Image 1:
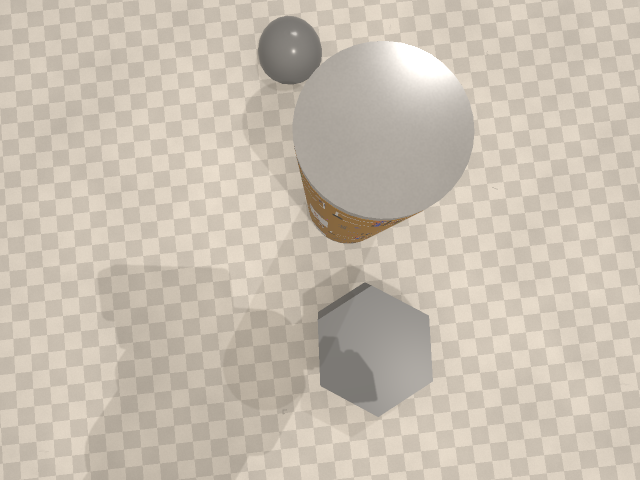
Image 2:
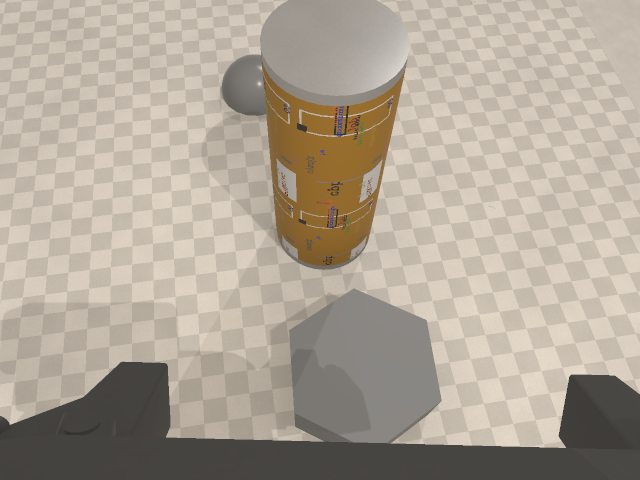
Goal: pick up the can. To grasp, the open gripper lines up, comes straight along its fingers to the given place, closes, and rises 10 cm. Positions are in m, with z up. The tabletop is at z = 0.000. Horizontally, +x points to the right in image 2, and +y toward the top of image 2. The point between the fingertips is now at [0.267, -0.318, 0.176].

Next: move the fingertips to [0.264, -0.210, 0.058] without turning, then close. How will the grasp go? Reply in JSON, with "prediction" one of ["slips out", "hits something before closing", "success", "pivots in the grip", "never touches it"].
{"prediction": "slips out"}

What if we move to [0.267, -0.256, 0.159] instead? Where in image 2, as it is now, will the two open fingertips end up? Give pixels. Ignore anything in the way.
[216, 160] and [482, 169]

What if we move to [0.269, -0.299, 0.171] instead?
[200, 301] and [545, 311]

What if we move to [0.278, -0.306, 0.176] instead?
[241, 324] and [610, 334]

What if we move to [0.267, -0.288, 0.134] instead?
[218, 315] and [473, 323]

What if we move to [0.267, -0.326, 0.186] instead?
[148, 432] and [602, 444]
